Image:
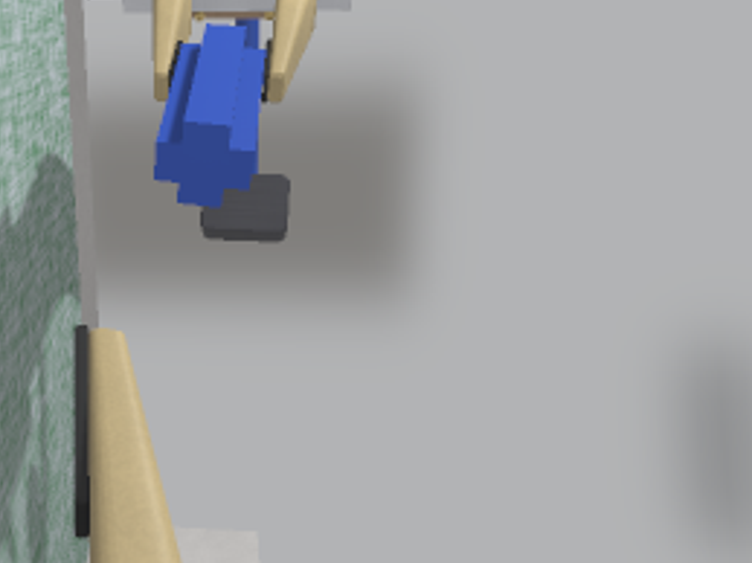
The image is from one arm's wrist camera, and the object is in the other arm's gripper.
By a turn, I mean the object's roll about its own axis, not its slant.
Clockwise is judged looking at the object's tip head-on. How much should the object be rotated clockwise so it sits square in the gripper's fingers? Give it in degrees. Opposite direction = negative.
-5
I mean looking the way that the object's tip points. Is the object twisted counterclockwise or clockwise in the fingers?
counterclockwise
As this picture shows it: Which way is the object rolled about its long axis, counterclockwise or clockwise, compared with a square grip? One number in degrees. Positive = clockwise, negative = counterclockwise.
5
